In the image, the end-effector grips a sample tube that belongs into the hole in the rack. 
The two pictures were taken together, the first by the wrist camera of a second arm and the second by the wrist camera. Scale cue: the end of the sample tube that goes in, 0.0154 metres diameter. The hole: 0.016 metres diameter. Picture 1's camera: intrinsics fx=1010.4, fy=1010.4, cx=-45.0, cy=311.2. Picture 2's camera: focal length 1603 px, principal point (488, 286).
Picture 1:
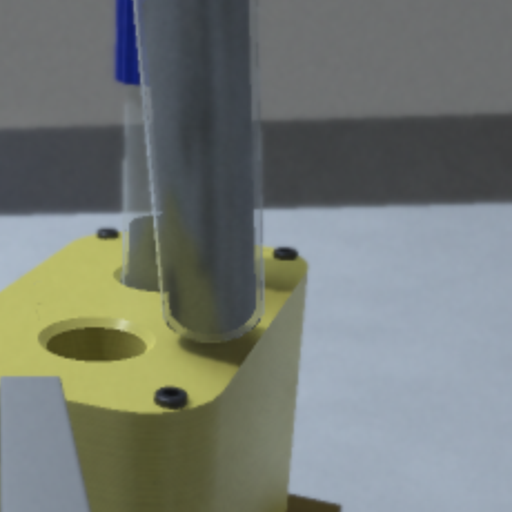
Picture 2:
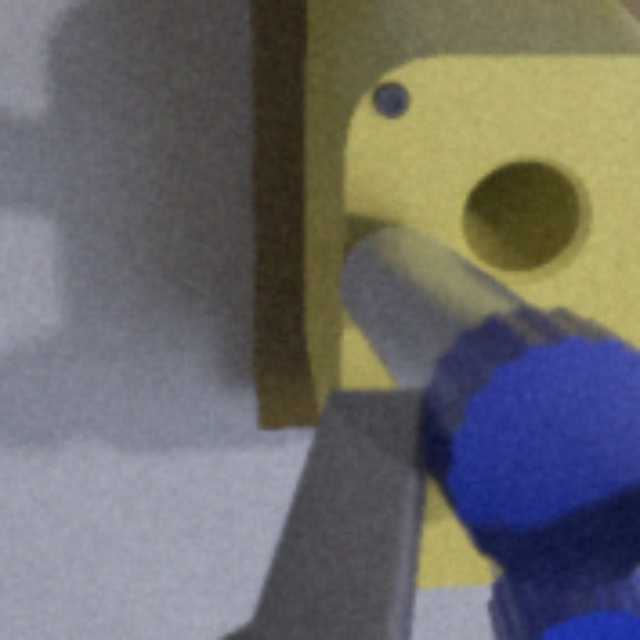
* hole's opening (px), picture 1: (96, 338)
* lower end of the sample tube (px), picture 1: (212, 314)
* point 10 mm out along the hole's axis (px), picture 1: (96, 279)
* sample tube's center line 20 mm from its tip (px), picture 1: (206, 205)
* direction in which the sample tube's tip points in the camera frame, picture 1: [0.19, 0.79, 0.59]
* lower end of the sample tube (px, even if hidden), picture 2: (399, 284)
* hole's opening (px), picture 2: (523, 221)
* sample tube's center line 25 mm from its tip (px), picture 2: (430, 316)
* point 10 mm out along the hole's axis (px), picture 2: (539, 254)
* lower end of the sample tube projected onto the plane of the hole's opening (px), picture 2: (394, 269)
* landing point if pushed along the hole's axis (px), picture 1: (211, 340)
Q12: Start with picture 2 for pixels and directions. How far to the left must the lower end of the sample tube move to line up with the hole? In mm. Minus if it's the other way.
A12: -18.0
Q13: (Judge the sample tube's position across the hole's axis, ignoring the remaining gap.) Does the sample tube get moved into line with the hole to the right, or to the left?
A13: right
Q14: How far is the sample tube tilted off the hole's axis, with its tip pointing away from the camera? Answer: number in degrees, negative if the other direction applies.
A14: 16.5
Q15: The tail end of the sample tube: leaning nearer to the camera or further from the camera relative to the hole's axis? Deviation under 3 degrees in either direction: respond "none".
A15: nearer
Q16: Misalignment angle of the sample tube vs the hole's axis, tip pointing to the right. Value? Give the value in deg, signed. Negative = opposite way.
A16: -7.0
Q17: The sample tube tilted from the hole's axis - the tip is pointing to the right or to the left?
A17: left
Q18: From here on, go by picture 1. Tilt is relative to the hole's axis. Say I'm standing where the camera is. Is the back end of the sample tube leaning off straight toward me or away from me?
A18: Toward
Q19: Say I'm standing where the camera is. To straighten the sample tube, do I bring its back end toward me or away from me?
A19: Away
